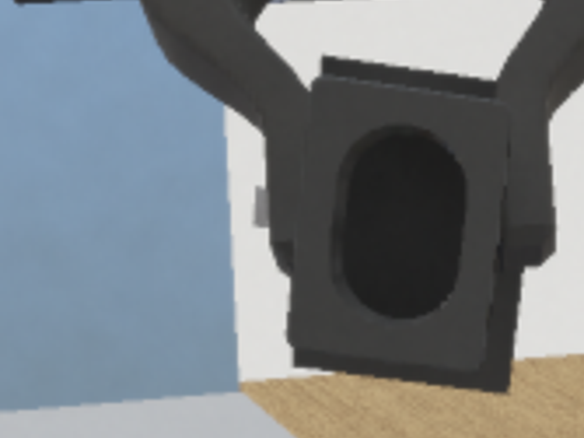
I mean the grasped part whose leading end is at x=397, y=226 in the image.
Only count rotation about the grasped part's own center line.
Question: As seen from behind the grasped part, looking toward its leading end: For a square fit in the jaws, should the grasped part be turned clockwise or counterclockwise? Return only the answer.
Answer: clockwise
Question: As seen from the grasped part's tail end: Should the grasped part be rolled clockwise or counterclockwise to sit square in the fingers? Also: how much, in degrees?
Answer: clockwise, 11.5 deg
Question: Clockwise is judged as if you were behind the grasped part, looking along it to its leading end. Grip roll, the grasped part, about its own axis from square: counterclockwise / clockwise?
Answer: counterclockwise
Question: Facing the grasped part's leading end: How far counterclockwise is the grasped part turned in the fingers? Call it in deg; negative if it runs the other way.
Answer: -11.5
